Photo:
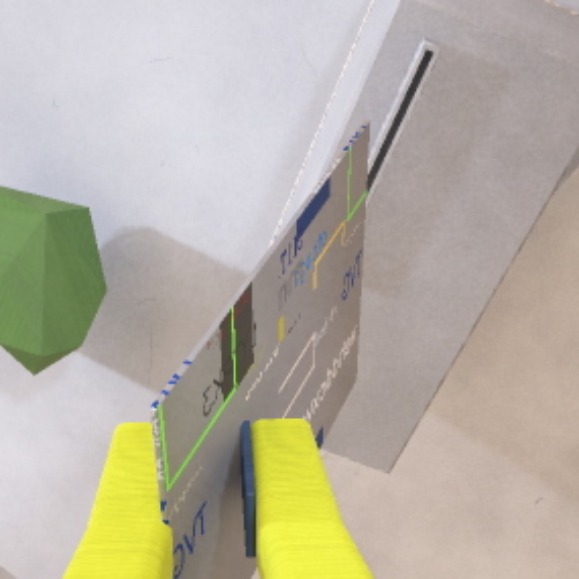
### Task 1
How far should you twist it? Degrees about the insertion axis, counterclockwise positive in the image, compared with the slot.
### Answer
-21

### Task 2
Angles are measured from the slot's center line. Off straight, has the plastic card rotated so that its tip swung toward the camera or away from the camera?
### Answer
Toward the camera

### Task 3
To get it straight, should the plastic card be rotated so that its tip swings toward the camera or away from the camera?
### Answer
Away from the camera

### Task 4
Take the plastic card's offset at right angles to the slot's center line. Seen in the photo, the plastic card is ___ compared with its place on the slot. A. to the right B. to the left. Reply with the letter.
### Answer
B

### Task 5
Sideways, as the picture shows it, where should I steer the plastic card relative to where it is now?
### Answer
Further right

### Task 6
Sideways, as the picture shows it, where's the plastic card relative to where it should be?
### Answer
Too far left

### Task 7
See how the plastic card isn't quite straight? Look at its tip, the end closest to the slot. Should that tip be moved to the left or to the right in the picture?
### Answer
Left

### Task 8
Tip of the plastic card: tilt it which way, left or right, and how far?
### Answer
15° to the left

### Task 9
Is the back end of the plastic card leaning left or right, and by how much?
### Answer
Left, 15°
